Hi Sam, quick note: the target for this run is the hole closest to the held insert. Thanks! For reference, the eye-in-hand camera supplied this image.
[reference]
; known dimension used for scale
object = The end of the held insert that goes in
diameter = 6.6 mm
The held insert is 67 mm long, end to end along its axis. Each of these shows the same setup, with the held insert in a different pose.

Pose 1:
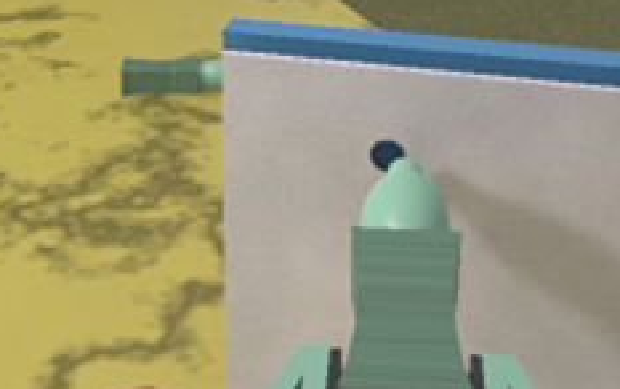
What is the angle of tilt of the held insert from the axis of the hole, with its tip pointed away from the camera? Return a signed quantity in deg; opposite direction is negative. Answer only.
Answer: -1
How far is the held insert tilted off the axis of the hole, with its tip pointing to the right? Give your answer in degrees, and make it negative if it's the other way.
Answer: -7
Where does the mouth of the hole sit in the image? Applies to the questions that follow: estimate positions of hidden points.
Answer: (387, 155)
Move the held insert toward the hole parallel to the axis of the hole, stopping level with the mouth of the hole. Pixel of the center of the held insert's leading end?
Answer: (408, 159)
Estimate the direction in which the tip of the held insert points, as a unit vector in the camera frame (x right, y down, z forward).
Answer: [0.08, -0.37, 0.93]

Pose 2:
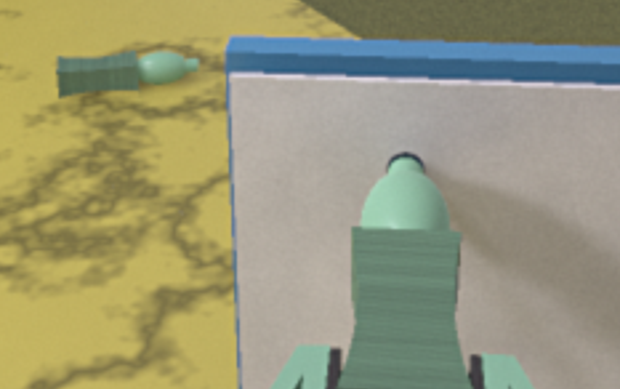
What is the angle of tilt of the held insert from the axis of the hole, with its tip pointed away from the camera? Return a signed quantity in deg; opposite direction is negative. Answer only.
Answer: 0
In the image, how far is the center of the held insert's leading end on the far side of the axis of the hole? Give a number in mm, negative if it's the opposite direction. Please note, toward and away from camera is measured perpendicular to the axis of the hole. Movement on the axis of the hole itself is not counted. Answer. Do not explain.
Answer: 0
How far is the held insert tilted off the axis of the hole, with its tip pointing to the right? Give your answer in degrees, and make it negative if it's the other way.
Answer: 0
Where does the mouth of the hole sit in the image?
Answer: (405, 168)
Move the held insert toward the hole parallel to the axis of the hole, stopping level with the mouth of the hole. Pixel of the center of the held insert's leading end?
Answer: (405, 168)
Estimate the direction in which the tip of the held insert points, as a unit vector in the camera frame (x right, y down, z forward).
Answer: [0.08, -0.37, 0.93]

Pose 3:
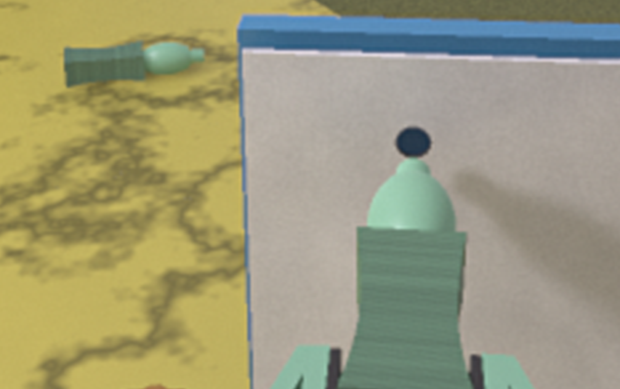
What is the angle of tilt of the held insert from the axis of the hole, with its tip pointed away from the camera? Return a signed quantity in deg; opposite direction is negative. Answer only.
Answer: 0
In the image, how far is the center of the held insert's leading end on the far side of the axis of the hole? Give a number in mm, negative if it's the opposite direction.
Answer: 2
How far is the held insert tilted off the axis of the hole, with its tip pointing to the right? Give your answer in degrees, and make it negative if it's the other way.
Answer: 1
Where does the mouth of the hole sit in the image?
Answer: (413, 142)
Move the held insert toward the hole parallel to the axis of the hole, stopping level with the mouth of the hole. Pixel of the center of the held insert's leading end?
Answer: (413, 151)
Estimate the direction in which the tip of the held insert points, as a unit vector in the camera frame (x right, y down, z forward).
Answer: [0.10, -0.37, 0.92]

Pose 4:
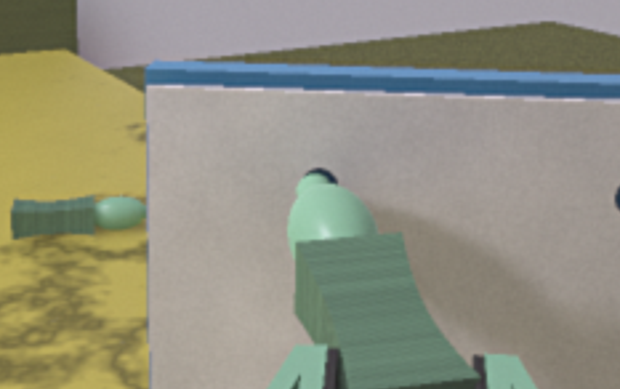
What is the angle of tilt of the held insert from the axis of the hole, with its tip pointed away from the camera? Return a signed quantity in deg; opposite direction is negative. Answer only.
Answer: -6
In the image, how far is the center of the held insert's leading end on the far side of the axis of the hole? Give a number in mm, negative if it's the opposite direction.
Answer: 0
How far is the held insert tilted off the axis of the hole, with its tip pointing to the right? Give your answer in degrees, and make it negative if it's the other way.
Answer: -18
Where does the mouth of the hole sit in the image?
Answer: (319, 186)
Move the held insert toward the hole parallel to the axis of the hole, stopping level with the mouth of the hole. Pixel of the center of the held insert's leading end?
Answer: (313, 186)
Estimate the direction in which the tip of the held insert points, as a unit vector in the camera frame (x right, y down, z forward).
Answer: [-0.21, -0.31, 0.93]

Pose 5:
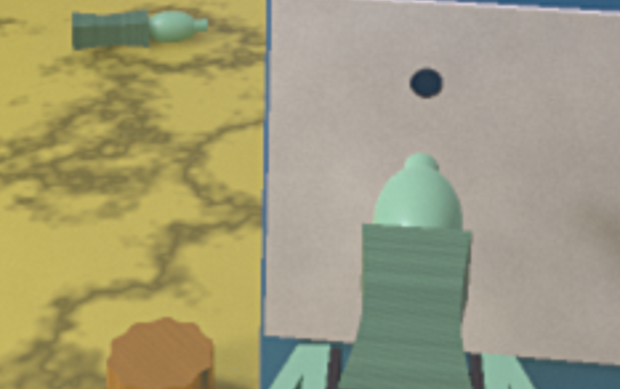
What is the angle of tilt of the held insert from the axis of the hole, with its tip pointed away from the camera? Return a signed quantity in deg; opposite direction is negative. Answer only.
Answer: -1
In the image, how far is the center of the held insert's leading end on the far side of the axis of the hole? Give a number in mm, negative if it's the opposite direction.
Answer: 4
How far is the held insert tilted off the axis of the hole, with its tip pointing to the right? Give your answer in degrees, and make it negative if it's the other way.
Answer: 3
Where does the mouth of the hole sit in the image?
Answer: (426, 83)
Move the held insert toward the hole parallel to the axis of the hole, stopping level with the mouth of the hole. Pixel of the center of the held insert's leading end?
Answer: (420, 100)
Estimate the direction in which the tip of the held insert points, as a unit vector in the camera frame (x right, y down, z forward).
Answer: [0.12, -0.39, 0.91]

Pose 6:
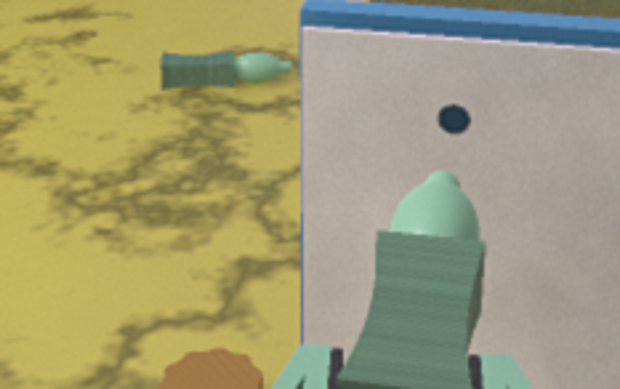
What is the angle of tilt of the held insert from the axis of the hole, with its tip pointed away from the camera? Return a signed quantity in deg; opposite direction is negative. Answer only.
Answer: 0
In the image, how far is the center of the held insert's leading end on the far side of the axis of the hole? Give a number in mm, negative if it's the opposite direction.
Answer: 0
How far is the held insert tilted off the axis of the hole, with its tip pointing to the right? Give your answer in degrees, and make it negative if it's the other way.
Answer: 0
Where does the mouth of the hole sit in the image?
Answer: (454, 119)
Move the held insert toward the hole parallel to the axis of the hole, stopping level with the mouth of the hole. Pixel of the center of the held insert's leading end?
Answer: (454, 119)
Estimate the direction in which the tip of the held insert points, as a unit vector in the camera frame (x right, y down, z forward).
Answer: [0.19, -0.33, 0.93]

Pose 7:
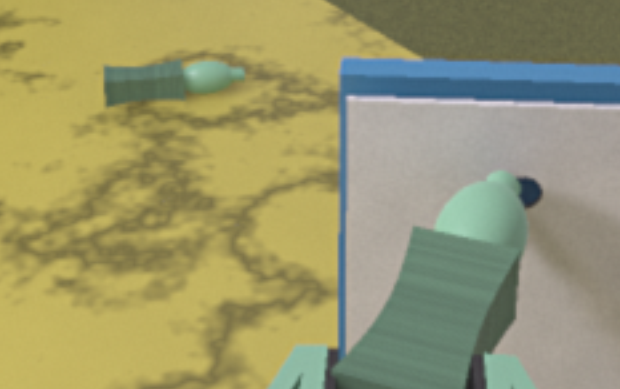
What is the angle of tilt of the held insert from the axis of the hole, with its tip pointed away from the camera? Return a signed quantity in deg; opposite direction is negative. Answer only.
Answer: 4
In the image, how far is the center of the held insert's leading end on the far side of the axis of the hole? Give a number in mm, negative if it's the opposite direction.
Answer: -3
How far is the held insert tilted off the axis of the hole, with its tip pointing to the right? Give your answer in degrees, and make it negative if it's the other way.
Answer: 17
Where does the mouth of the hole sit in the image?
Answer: (523, 192)
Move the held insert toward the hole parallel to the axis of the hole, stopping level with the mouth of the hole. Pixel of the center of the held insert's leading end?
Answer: (502, 180)
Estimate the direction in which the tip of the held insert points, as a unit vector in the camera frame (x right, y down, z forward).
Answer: [0.37, -0.34, 0.86]

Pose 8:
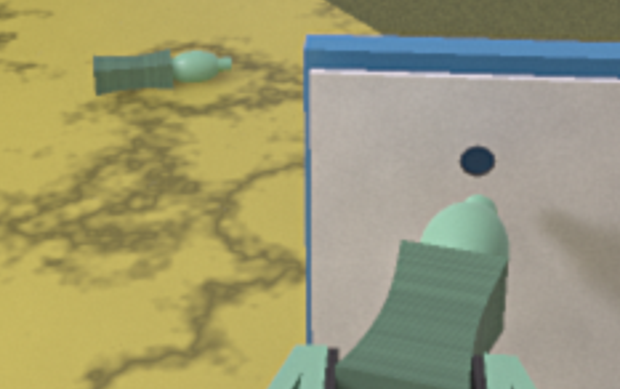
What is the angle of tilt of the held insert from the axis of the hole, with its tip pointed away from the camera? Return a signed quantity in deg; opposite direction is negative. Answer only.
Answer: 9
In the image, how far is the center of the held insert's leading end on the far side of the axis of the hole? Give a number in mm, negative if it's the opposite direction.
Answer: 3
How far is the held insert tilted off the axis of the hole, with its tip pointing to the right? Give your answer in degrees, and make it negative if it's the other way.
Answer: 12
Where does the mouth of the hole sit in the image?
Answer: (477, 161)
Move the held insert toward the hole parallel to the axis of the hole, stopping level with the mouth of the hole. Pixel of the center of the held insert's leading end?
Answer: (476, 175)
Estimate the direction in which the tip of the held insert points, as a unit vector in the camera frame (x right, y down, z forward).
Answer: [0.30, -0.25, 0.92]
